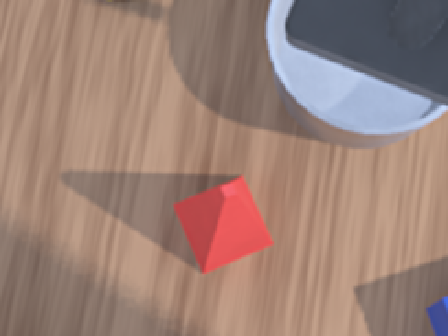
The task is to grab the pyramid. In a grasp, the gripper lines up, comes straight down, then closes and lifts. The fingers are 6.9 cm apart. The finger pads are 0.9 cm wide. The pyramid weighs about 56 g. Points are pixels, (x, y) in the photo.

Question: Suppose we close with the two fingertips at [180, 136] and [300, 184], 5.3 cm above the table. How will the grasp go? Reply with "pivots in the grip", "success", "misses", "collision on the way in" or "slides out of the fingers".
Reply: misses
